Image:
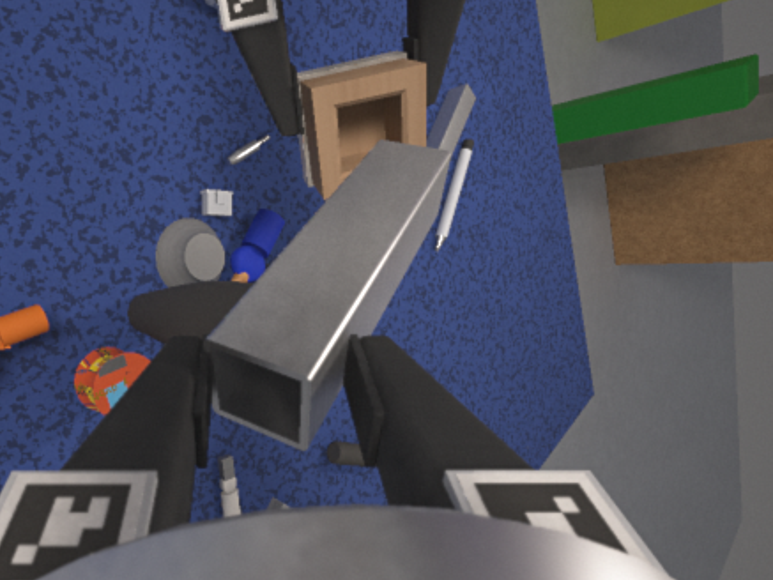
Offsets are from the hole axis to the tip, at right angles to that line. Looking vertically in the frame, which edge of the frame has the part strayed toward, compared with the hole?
The bottom edge
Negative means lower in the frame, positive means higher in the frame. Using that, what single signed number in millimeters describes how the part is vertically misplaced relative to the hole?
-5.6 mm
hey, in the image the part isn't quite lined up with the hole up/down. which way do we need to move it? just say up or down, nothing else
up
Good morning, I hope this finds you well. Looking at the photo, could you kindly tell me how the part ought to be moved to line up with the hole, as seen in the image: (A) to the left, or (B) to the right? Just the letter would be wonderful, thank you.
A
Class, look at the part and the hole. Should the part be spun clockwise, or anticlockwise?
anticlockwise
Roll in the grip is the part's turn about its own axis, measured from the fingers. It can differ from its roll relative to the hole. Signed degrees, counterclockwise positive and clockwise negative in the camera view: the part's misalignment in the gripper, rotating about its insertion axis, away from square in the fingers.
3°
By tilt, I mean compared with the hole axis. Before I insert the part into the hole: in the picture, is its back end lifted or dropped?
Dropped
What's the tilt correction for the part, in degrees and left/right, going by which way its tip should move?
34° left
